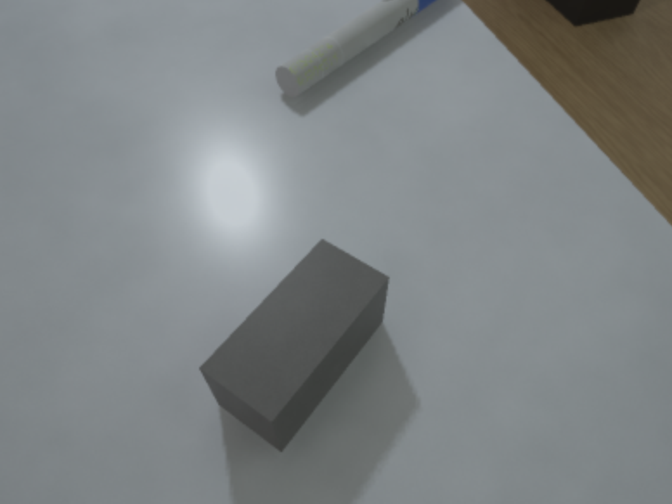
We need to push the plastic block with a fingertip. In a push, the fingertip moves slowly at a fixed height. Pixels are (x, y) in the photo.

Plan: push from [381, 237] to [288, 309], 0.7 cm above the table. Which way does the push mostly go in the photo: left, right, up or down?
left

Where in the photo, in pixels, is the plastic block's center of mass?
[302, 342]

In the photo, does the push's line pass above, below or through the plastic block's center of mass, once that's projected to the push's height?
Above it

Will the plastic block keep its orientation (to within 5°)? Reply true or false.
false
